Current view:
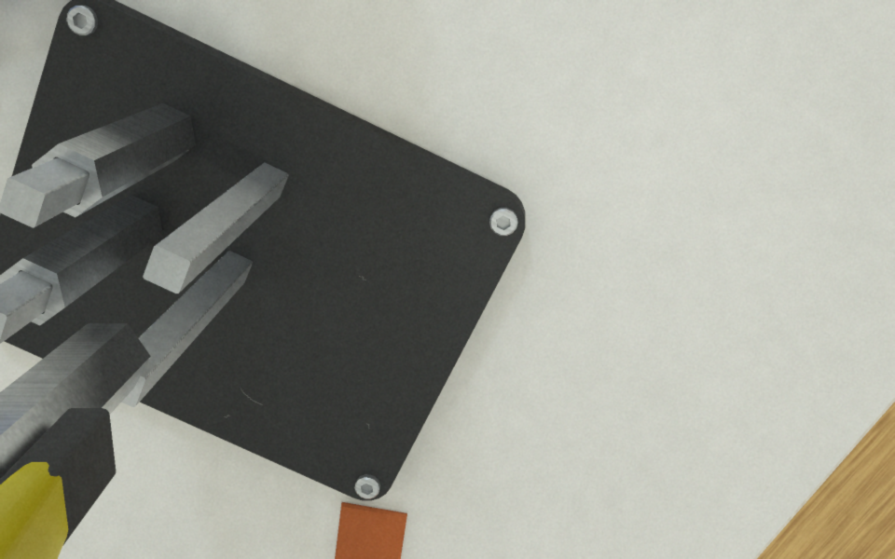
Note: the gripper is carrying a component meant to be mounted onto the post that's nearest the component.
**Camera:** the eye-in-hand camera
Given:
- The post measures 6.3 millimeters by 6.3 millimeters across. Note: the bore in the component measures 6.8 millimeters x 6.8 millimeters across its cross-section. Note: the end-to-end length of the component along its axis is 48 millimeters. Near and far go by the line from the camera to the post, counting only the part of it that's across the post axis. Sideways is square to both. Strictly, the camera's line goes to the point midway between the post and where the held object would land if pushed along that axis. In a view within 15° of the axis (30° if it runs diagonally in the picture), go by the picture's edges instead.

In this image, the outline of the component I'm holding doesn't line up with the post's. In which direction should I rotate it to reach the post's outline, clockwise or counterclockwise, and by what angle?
Clockwise, 25.3°.
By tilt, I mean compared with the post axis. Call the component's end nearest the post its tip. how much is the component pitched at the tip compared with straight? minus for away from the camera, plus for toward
-5.8°
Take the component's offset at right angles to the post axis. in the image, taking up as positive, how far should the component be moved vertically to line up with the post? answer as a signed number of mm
-5 mm
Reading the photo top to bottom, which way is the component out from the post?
Toward the top
